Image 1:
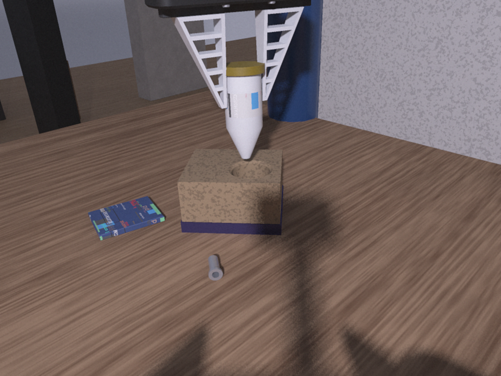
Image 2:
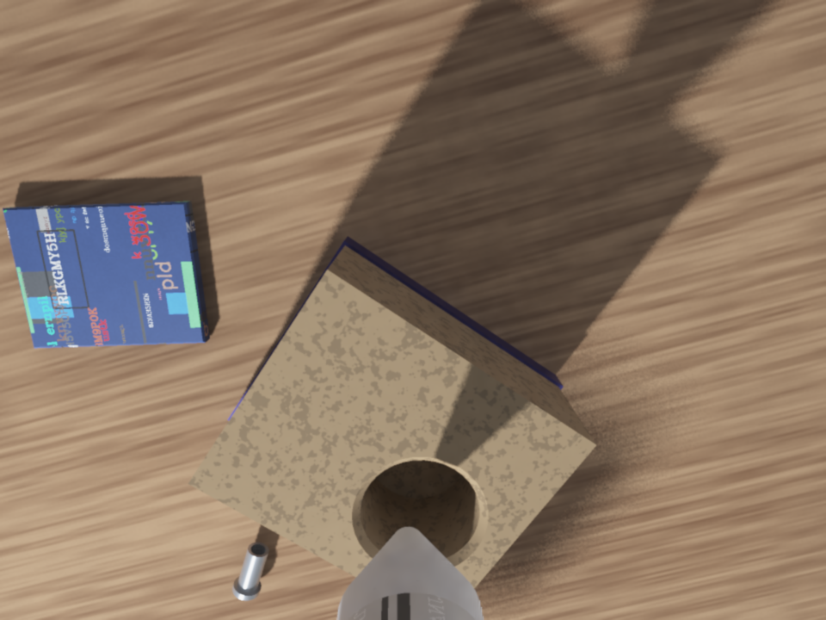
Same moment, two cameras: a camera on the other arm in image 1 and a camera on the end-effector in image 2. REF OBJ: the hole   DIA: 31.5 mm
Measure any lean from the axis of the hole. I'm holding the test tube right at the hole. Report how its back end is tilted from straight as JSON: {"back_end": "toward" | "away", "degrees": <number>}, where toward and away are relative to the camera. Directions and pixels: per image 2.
{"back_end": "toward", "degrees": 3}
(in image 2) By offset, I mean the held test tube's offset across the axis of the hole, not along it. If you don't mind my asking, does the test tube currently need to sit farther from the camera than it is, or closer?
farther
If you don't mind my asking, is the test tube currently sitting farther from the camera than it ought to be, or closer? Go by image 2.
closer
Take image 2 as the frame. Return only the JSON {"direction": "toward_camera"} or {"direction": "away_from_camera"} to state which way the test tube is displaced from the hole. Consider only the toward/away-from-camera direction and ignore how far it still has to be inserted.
{"direction": "toward_camera"}
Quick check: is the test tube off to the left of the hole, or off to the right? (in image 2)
It's off to the left.
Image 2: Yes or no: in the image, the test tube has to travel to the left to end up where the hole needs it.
No
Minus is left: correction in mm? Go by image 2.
3.1 mm
